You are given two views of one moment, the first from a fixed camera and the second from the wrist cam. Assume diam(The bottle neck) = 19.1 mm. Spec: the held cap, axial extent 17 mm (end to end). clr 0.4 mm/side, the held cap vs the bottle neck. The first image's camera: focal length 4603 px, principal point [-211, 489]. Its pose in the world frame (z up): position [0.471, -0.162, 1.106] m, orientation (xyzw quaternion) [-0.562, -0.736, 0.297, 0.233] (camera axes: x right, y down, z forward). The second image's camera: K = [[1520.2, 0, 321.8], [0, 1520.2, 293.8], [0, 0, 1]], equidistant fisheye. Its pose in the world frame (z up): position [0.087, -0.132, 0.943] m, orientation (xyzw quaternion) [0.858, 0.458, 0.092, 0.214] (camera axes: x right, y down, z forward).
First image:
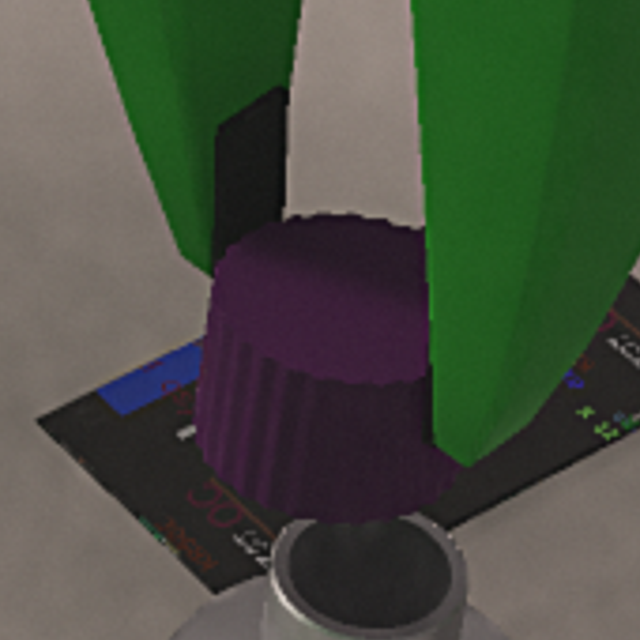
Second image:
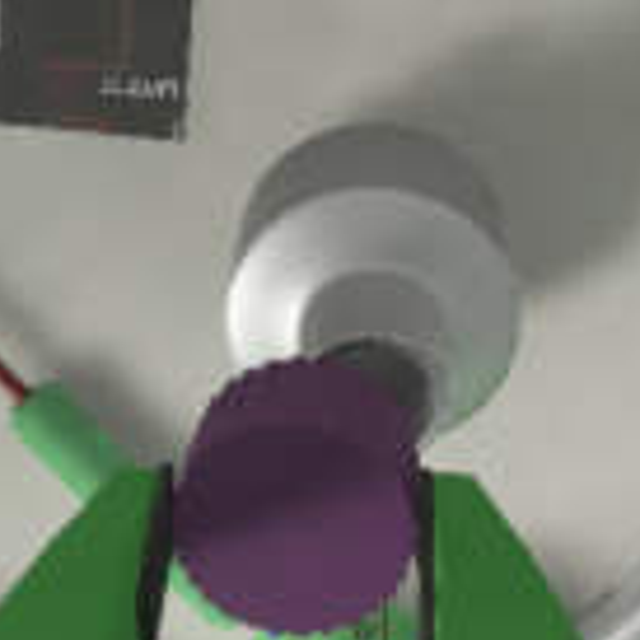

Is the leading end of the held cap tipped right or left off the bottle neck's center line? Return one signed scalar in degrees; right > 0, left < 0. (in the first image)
-1
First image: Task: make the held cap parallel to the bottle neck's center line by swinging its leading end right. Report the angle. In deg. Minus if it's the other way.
1
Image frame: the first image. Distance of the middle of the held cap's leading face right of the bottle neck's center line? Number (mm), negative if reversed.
-5.5
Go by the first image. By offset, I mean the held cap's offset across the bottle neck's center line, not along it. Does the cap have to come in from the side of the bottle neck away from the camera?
Yes
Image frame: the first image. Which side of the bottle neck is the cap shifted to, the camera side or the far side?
The far side, 4.5 mm.
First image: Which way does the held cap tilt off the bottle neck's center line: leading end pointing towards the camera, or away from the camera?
towards
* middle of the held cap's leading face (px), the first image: [328, 436]
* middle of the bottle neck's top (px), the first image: [369, 569]
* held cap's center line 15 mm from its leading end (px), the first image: [349, 311]
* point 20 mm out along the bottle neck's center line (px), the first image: [390, 420]
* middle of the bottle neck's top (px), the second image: [370, 404]
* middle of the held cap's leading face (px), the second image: [306, 459]
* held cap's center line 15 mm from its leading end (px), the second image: [293, 526]
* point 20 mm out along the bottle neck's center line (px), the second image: [368, 498]
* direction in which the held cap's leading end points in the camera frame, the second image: [0.08, -0.36, 0.93]
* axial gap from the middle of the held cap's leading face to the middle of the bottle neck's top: 12.5 mm
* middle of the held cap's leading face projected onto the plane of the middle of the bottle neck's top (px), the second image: [311, 403]
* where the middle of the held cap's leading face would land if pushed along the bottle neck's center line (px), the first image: [316, 527]
